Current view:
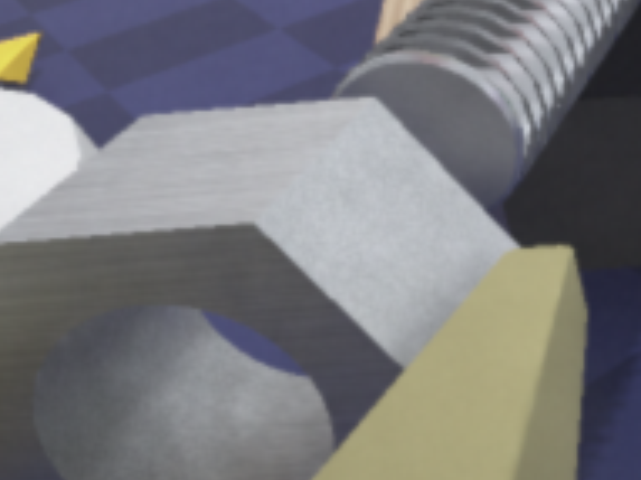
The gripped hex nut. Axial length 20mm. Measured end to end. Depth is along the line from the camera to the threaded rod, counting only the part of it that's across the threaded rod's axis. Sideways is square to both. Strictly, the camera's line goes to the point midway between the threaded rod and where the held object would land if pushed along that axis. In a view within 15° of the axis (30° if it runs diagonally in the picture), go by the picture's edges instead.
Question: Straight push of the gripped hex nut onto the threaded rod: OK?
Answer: Yes. It's lined up and straight, so slide it straight on.

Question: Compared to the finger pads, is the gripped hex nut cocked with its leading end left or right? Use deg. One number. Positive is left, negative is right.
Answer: 0
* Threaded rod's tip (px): (422, 145)
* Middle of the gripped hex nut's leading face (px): (311, 276)
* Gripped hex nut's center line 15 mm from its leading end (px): (222, 383)
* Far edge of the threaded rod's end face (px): (371, 205)
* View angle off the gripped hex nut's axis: 44°
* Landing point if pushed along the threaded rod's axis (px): (420, 145)
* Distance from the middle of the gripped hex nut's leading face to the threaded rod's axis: 0.2 mm
